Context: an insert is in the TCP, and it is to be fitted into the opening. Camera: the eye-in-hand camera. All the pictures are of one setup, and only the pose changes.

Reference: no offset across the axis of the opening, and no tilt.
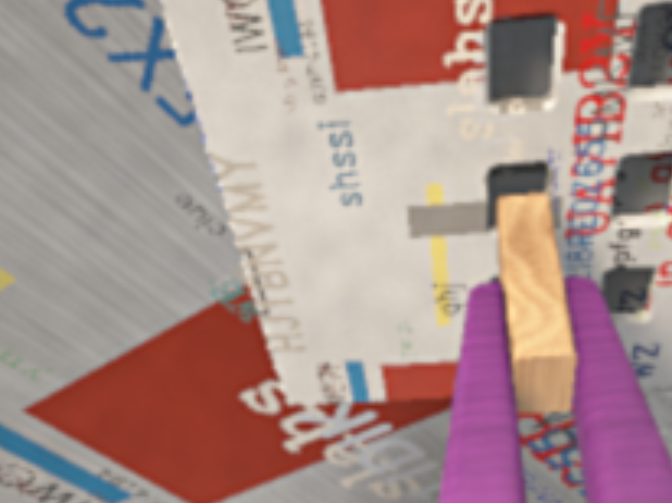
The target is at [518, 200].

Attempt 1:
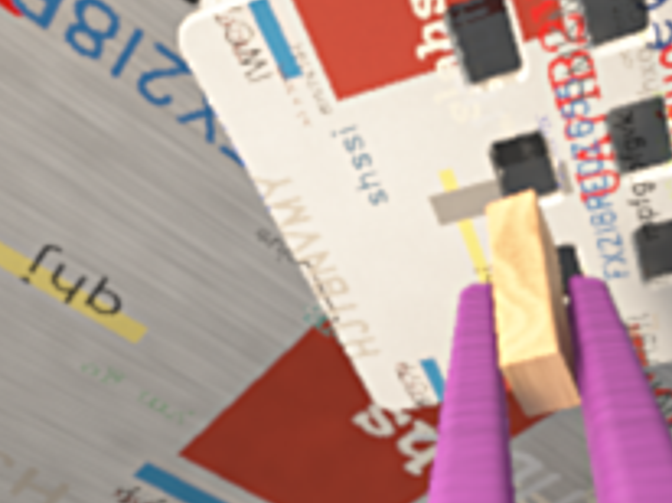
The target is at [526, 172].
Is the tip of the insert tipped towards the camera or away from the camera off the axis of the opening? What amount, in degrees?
7° towards
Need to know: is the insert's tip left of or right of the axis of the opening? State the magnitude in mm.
0.9 mm left
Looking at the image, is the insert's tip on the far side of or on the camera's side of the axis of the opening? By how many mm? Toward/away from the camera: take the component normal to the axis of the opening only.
2.8 mm to the camera's side
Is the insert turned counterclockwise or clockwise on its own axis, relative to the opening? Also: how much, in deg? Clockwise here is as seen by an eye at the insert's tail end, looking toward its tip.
2° counterclockwise
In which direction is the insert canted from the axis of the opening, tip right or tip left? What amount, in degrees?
5° left
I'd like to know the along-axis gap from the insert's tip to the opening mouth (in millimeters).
19.2

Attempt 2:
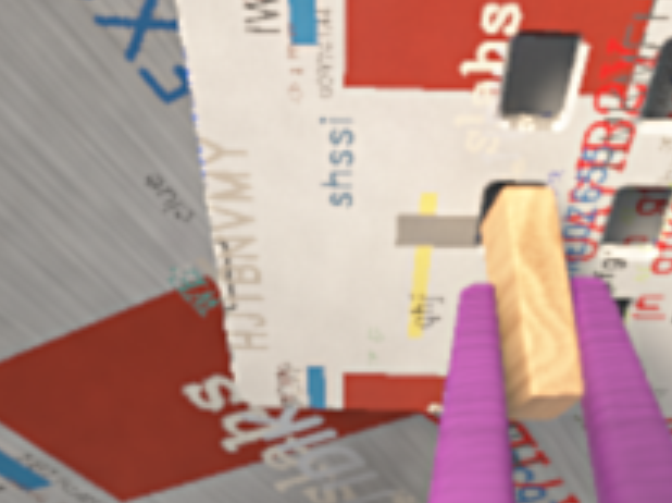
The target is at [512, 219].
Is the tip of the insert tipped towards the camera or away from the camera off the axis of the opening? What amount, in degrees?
21° towards
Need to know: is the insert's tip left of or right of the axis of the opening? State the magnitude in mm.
0.8 mm right
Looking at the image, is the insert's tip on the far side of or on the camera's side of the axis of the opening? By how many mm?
4.1 mm to the camera's side
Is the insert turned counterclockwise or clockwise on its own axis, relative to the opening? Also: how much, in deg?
8° clockwise
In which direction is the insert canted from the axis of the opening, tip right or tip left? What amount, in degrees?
1° left
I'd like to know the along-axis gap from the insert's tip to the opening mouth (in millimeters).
2.5

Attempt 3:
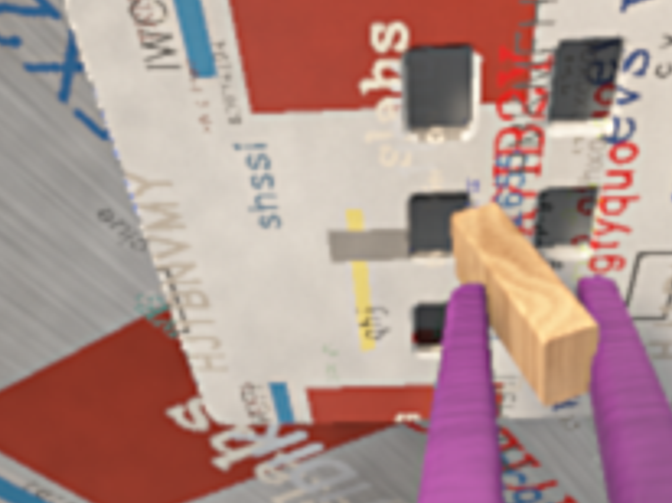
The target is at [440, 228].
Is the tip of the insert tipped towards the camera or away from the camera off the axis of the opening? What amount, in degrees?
6° away
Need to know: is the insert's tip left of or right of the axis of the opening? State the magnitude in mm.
5.4 mm right
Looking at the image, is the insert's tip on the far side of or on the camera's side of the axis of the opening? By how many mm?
1.3 mm to the far side
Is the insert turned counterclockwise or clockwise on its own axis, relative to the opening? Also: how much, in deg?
3° counterclockwise
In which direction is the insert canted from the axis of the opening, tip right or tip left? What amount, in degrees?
20° left
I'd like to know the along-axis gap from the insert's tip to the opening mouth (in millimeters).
2.0

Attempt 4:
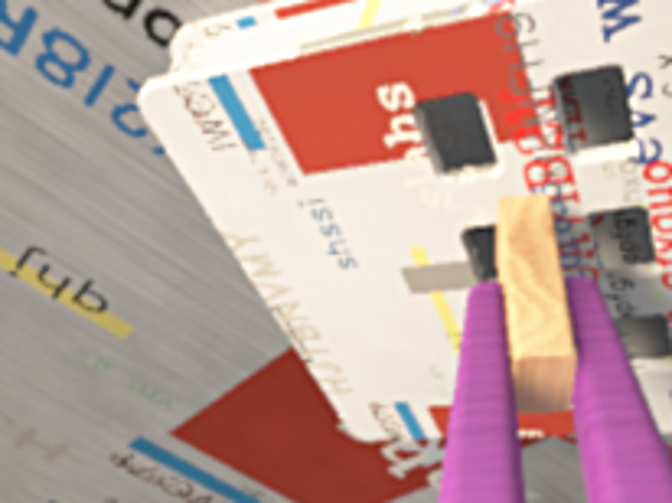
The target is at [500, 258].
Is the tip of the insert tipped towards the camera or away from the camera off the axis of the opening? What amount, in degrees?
2° away
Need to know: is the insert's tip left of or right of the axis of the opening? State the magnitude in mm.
2.6 mm right
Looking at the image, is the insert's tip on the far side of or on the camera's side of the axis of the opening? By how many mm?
8.5 mm to the camera's side
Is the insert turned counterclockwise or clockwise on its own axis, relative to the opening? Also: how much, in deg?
15° clockwise
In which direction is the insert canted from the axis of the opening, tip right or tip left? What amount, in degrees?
11° left
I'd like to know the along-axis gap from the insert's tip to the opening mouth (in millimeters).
1.0

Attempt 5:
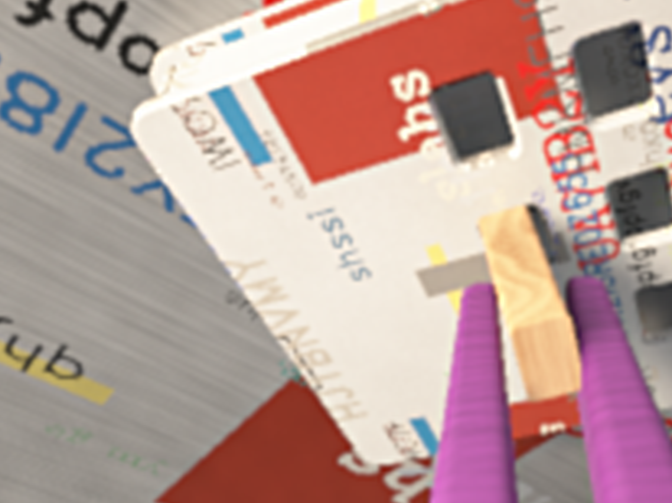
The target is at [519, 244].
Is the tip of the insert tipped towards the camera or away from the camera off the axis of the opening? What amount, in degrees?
12° away
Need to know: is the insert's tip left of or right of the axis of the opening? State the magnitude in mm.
1.5 mm left
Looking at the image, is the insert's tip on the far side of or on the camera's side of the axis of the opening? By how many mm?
1.8 mm to the camera's side
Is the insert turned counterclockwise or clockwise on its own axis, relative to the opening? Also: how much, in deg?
4° clockwise
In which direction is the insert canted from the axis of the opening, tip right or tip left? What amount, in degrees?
6° left
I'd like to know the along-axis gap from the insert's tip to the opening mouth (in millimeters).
1.8

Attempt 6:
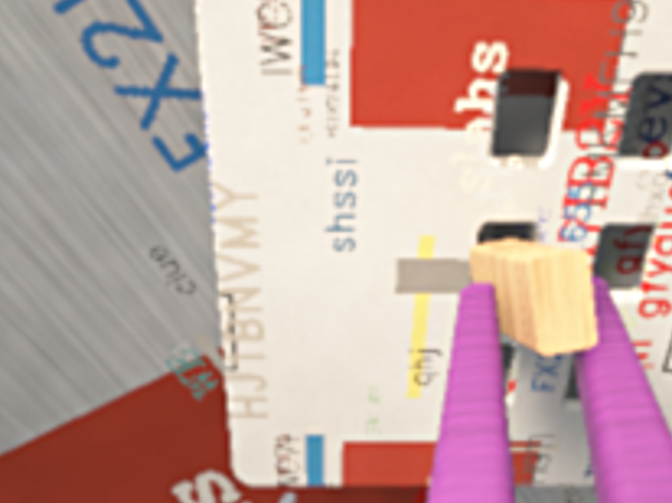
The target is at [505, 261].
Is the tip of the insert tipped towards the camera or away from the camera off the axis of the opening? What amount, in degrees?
24° away
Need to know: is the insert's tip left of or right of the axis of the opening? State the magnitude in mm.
2.2 mm left
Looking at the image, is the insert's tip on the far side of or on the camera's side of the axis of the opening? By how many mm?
0.2 mm to the far side
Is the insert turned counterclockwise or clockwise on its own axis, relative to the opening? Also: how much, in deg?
9° counterclockwise
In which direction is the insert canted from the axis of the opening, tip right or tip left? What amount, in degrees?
14° left
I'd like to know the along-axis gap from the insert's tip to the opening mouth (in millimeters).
4.4

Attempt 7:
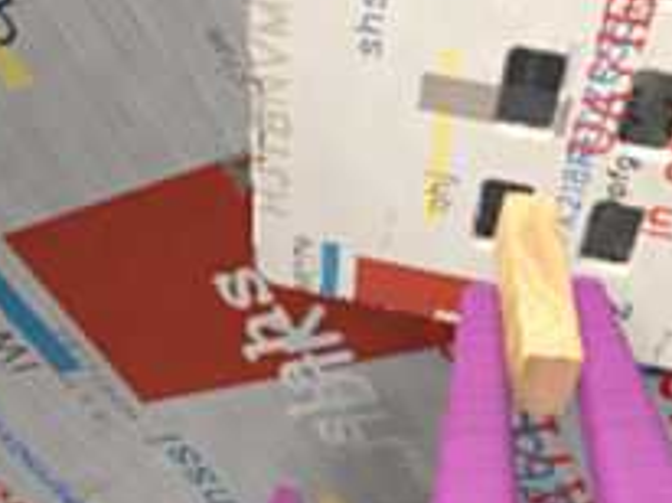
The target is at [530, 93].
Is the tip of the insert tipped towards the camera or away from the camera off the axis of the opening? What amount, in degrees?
6° towards
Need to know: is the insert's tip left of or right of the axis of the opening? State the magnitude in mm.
2.8 mm right
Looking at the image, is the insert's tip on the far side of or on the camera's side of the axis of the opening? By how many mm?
11.8 mm to the far side
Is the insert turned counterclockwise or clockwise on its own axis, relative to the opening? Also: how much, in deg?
1° clockwise
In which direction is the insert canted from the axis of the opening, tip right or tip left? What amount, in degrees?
12° left
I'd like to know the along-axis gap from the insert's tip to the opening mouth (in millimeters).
18.5
